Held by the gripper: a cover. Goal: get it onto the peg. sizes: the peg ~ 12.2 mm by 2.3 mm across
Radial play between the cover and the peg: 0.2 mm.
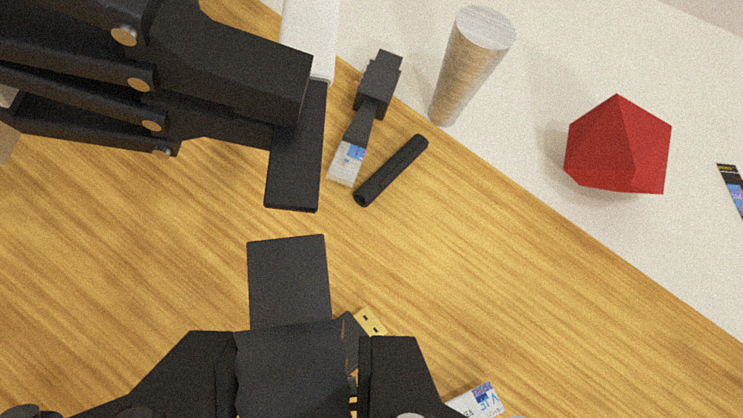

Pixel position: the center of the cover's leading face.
(286, 241)
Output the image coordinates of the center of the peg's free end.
(290, 209)
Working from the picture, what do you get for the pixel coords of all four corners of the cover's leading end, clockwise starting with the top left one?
(245, 241), (323, 232), (325, 241), (251, 249)
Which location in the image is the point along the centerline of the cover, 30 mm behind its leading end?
(297, 388)
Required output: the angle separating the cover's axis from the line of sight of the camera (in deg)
73 deg
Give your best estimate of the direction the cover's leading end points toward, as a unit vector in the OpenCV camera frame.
[-0.13, -0.93, 0.34]
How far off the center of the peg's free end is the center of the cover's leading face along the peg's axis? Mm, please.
8.0 mm
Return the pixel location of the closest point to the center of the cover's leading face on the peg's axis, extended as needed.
(286, 243)
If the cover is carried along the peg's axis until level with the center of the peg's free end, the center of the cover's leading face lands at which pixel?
(290, 207)
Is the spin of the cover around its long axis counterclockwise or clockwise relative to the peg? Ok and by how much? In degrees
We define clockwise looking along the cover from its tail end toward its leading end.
counterclockwise, 11 deg
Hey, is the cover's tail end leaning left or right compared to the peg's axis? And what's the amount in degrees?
right, 10 deg
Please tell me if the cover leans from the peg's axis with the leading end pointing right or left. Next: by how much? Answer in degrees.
left, 10 deg
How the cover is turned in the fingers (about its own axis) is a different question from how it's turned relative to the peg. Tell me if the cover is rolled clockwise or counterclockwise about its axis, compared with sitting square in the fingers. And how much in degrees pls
0 deg
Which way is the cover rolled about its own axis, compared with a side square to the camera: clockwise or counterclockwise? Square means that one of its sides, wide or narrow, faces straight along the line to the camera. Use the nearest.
counterclockwise
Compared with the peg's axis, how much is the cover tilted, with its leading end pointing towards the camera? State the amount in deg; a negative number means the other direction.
1
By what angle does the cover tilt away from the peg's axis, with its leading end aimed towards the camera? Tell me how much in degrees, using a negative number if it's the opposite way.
1
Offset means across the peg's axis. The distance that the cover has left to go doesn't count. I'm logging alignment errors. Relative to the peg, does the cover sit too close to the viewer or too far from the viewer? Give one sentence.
It sits too close to the viewer.
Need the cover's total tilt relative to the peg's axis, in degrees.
10 deg
